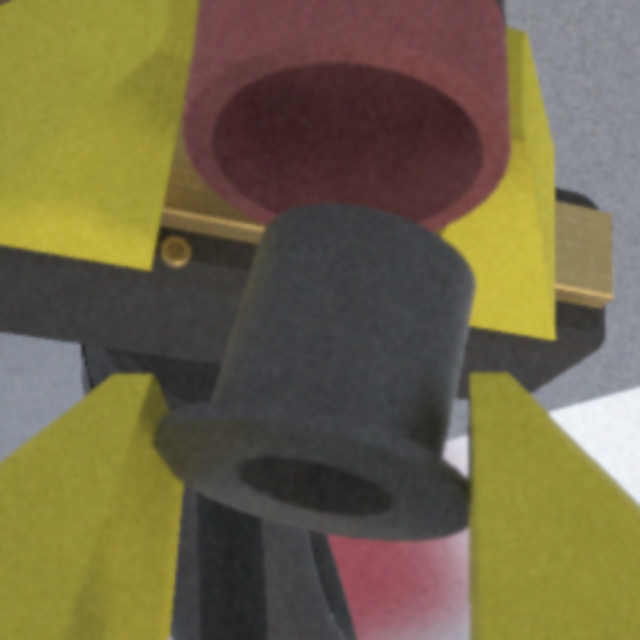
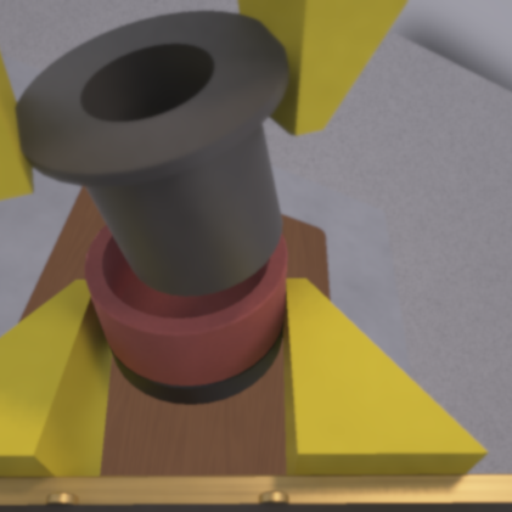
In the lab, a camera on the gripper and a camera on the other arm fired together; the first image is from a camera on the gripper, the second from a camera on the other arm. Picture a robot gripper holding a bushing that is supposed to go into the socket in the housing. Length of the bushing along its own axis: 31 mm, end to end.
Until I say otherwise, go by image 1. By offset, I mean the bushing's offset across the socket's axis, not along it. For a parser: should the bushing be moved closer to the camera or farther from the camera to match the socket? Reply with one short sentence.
It should be moved closer to the camera.

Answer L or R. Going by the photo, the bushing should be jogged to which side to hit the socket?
L

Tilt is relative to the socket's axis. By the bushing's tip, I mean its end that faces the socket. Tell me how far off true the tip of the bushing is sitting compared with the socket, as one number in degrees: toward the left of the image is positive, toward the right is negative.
-11°
